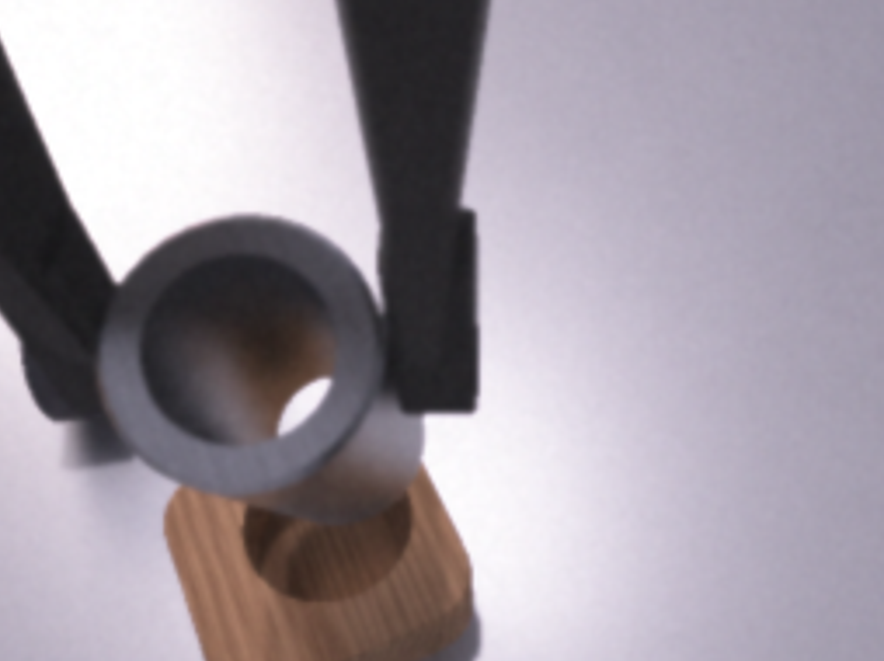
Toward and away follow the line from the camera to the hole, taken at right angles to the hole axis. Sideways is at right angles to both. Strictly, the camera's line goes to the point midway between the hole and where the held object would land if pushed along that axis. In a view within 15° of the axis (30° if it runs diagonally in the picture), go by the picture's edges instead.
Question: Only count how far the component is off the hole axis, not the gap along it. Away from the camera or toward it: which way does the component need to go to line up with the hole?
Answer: toward

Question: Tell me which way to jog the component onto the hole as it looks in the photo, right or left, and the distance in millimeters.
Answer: Left, 6.8 millimeters

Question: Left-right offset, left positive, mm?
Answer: -6.8 mm

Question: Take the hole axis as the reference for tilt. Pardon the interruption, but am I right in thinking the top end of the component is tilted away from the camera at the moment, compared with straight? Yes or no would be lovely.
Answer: No

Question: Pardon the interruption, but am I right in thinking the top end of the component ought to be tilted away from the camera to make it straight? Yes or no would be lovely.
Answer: Yes

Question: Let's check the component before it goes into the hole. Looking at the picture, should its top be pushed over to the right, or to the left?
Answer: Right
